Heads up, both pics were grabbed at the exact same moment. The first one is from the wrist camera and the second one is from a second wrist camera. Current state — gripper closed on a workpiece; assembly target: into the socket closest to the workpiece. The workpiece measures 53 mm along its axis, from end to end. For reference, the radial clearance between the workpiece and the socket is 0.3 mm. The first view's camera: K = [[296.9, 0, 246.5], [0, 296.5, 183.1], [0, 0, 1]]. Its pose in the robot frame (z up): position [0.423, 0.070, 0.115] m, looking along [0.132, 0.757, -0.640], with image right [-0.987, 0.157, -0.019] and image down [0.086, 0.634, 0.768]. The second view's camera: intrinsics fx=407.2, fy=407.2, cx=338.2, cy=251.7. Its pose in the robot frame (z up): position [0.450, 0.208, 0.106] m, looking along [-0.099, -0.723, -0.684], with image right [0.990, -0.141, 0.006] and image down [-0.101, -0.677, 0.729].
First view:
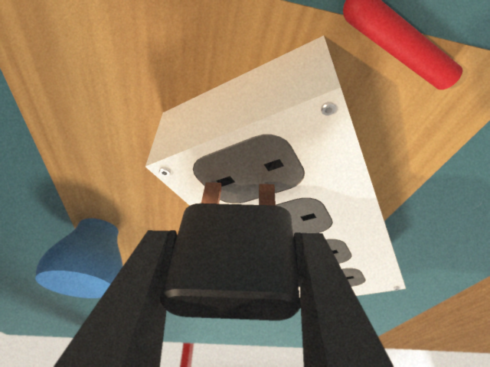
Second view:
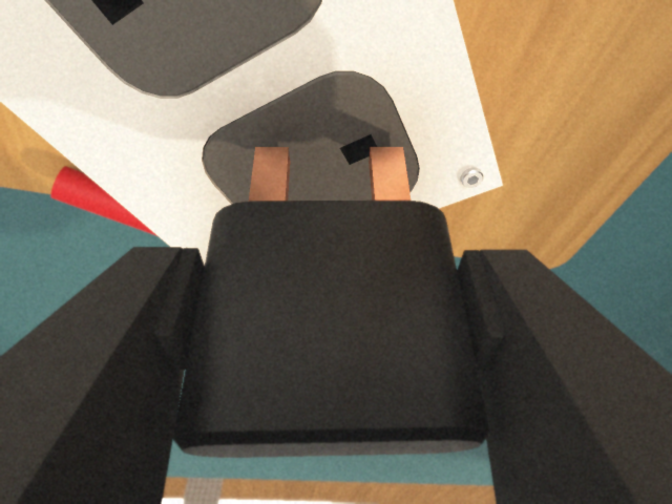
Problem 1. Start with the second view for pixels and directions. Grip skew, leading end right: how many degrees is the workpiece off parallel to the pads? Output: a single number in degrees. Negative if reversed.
-1

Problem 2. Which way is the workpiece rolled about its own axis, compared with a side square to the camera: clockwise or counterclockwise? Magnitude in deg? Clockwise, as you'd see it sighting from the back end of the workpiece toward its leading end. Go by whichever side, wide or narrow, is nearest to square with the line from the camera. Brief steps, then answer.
Across its leading end, its midline runs from [257, 152] to [401, 152]
Square to the camera, that would run from [257, 153] to [401, 152]
So it's rolled about 1° clockwise
Final answer: 1° clockwise

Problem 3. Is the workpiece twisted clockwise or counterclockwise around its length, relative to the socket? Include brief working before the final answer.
Across its leading end, its midline runs from [257, 152] to [401, 152]
Matched to the socket, that would run from [269, 176] to [397, 125]
So it's rolled about 28° clockwise
Final answer: Clockwise

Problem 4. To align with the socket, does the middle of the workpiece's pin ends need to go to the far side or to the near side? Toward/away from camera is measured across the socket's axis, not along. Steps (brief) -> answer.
The second view: leading end at [329, 152], socket at [312, 170]
The first view: leading end at [240, 186], socket at [249, 173]
Let g be the gap along the axis, d the offset away from the second view's camera, and s the offset to the right in the second view
s ≈ 3.4 mm
In the second view it looks -3.7 mm out along the axis: 0.58 g + 0.81 d - 0.03 s = -3.7
In the first view it looks 5.3 mm out along the axis: 0.75 g - 0.66 d - 0.03 s = 5.3
Solving: g = 2.0 mm, d = -5.9 mm
Final answer: Far side

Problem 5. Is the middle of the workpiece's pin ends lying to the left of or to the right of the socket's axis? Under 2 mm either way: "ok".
Right

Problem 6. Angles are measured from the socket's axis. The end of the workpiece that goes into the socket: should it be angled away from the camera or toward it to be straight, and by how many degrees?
Away from the camera, 10°

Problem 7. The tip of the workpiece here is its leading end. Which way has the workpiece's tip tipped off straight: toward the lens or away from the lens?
Toward the lens, by 10°.

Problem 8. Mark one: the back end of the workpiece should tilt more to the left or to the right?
left
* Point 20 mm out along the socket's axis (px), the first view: [248, 214]
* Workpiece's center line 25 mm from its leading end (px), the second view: [330, 261]
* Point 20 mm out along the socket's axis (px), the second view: [307, 237]
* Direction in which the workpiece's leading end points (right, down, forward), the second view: [-0.02, -0.84, 0.54]
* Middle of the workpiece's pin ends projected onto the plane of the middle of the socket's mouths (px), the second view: [329, 147]
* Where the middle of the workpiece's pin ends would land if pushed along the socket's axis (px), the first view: [240, 182]
